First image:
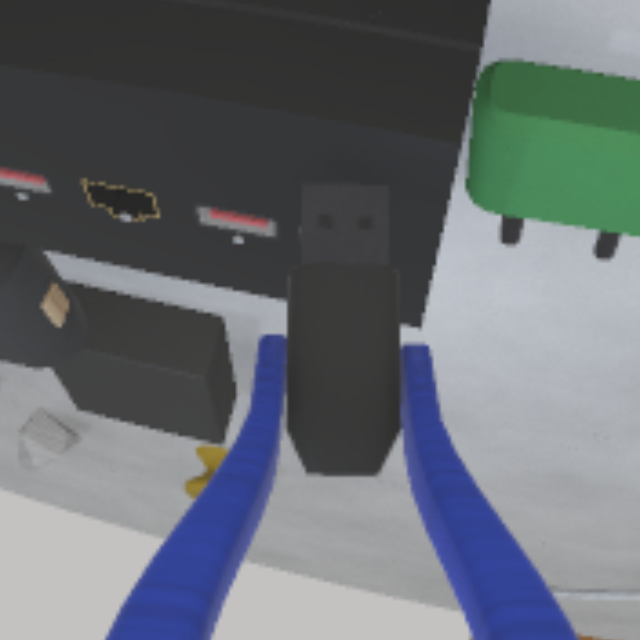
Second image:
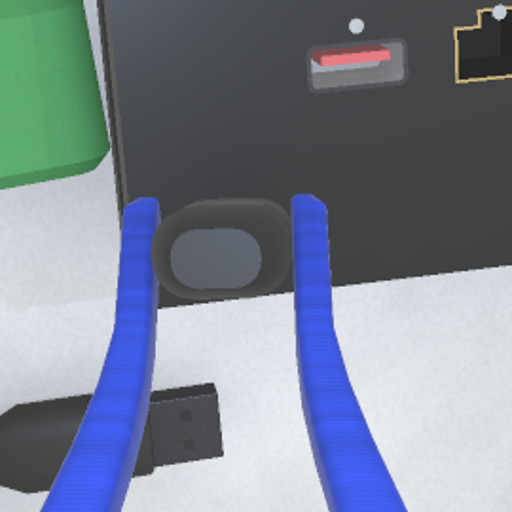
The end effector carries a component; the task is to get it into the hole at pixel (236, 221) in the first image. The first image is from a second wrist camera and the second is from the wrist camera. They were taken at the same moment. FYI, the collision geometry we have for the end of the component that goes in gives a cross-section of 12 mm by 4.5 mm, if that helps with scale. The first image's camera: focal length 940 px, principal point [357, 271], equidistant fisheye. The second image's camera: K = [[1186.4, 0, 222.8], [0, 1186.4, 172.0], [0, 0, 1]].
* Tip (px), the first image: [345, 187]
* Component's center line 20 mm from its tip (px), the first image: [343, 329]
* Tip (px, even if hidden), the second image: [240, 230]
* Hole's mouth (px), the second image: [357, 65]
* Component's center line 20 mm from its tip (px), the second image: [229, 242]
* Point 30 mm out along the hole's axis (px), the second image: [426, 108]
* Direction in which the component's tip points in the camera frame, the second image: [0.08, -0.03, 1.00]
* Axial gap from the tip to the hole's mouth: 0.29 cm
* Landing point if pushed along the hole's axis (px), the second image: [236, 224]
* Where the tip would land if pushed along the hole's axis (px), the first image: [349, 171]
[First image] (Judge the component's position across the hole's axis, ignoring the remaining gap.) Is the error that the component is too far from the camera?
No
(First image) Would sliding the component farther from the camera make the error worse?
No
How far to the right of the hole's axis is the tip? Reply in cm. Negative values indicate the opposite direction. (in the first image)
1.42
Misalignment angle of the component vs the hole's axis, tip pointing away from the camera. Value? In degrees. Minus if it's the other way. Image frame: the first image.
-12
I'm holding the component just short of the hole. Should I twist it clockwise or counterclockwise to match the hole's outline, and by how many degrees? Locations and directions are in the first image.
Counterclockwise, 3 degrees.
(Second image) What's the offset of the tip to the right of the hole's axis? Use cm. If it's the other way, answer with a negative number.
-1.65
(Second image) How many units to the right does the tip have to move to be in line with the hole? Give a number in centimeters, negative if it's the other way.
1.65
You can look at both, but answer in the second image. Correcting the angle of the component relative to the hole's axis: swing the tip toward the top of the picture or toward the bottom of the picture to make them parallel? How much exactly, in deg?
13 deg up
